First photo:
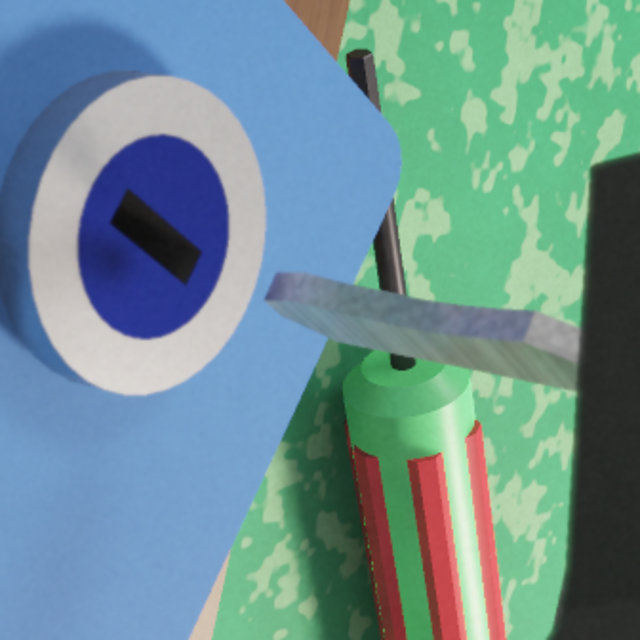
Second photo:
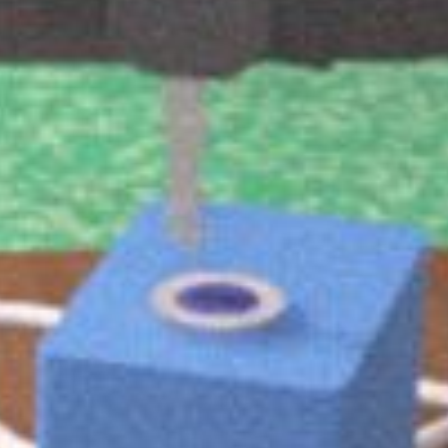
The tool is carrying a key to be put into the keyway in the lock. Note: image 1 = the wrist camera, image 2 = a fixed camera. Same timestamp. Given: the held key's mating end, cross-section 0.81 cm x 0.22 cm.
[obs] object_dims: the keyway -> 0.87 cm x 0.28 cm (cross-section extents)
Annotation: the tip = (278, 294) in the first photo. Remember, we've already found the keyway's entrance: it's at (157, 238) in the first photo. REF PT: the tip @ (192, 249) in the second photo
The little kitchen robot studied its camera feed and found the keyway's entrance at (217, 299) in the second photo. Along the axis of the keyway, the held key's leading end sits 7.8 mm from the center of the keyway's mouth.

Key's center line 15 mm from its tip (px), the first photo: (464, 331)
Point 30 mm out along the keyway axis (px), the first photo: (522, 312)
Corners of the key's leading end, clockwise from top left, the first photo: (275, 272), (293, 288), (281, 316), (263, 300)
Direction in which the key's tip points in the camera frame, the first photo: [-0.88, -0.19, 0.43]
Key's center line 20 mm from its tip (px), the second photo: (190, 135)
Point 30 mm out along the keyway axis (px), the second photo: (224, 126)
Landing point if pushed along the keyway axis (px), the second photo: (190, 294)
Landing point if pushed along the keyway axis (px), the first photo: (193, 276)
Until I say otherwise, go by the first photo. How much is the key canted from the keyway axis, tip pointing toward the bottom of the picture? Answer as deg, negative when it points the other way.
+1
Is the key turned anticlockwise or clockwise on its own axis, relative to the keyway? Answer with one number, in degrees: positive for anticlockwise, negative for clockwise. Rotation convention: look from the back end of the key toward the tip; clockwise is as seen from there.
0
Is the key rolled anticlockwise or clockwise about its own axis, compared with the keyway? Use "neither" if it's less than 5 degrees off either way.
neither
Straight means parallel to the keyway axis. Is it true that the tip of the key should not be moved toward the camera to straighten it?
Yes
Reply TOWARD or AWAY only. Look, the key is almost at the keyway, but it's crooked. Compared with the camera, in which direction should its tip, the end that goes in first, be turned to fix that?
AWAY
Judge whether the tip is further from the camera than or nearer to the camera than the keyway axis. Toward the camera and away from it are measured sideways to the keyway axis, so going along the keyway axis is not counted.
Further
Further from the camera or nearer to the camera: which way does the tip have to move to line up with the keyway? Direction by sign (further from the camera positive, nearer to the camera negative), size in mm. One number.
-4.2
